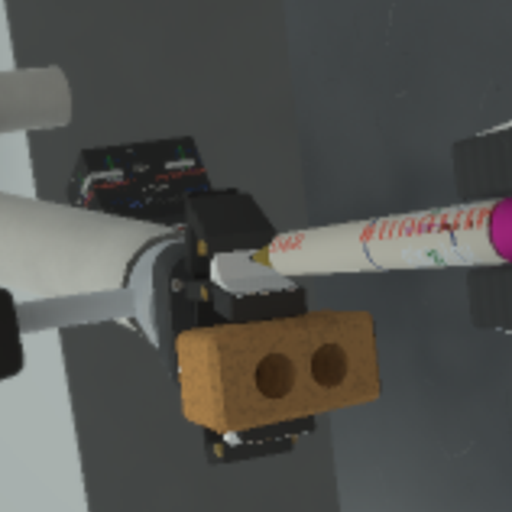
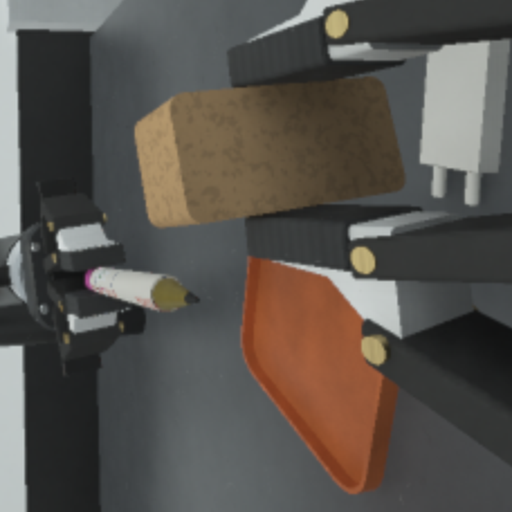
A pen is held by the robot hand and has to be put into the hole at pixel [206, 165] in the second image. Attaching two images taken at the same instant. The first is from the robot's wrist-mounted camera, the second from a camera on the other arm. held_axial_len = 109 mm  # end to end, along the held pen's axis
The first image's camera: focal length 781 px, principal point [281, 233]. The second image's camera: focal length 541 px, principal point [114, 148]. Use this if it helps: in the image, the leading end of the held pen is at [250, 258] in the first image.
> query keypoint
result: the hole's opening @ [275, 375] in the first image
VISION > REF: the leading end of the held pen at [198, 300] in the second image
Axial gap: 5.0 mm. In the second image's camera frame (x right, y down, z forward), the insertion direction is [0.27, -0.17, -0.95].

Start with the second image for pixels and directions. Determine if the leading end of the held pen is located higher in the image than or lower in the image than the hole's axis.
Lower

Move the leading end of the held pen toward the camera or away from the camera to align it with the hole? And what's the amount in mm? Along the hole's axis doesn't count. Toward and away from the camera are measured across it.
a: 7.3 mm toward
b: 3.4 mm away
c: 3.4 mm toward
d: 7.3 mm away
b
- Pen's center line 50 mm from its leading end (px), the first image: [350, 247]
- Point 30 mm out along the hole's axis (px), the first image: [331, 386]
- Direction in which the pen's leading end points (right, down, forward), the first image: [-0.47, 0.07, 0.88]
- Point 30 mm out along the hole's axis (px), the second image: [164, 179]
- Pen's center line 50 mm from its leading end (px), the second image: [137, 287]
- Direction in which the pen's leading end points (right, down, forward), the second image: [0.27, -0.18, -0.95]
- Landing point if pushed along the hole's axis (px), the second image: [206, 302]
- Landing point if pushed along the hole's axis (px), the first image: [242, 259]
